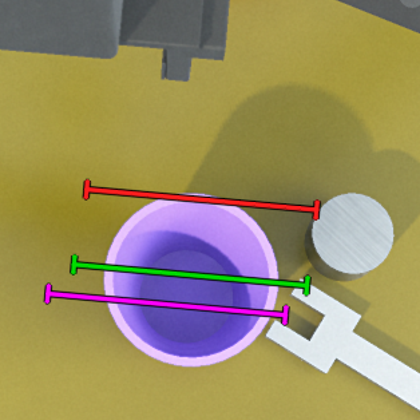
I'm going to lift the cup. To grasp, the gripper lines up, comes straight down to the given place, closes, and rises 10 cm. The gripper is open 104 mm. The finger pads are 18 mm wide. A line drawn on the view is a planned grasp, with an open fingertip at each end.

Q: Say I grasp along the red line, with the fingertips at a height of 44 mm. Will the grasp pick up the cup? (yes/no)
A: no
